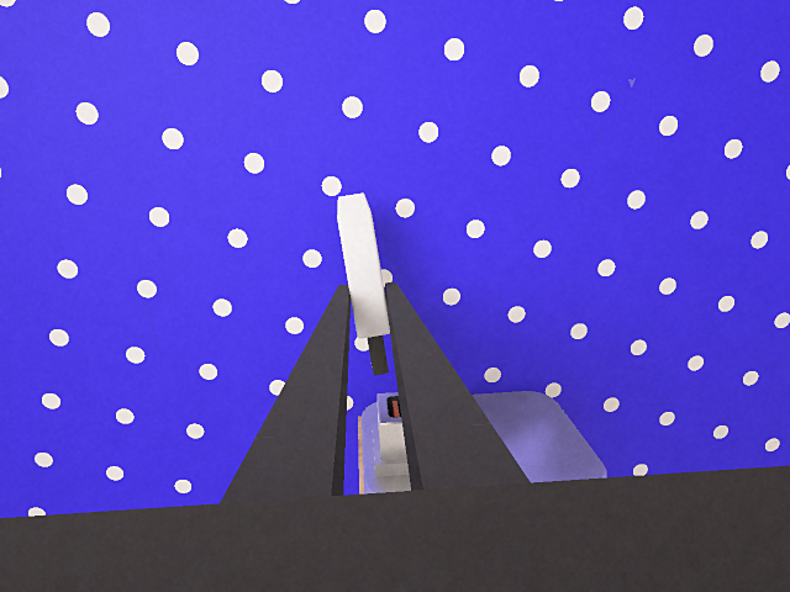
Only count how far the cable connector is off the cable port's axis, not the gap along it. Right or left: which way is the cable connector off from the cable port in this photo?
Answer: It's off to the left.

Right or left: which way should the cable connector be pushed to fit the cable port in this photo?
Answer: It should be pushed to the right.

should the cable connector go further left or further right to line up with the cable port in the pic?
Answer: further right

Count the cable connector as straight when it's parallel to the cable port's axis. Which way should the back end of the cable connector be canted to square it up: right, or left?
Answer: It should be canted right.

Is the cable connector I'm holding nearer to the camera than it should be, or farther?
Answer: It's farther than it should be.

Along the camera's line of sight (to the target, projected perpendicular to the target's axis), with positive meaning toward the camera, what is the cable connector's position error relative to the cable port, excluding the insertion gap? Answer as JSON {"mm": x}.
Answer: {"mm": -2.6}

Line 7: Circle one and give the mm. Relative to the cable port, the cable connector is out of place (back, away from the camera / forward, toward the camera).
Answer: Back, away from the camera, 2.6 mm

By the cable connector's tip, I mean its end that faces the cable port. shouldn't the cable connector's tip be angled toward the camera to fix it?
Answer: no

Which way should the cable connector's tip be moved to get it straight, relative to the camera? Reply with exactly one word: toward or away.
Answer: away
